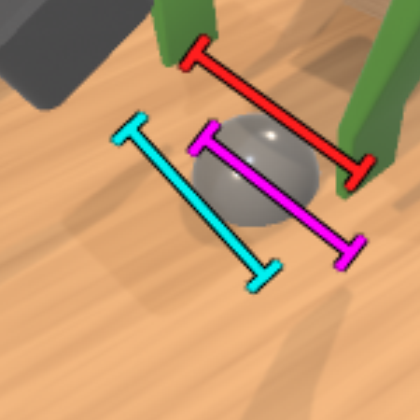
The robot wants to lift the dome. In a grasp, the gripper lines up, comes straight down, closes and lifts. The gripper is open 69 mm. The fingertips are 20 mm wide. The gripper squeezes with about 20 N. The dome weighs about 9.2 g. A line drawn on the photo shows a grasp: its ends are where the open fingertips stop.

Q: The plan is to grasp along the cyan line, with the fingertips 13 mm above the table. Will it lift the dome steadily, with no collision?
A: No.
